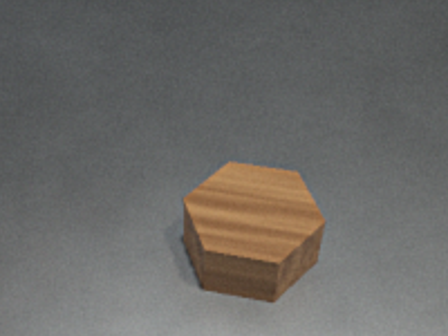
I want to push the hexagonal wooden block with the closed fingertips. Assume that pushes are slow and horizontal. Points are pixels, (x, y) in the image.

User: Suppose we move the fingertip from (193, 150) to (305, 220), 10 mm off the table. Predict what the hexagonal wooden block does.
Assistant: It slides, and turns clockwise by about 50° (seen from above).
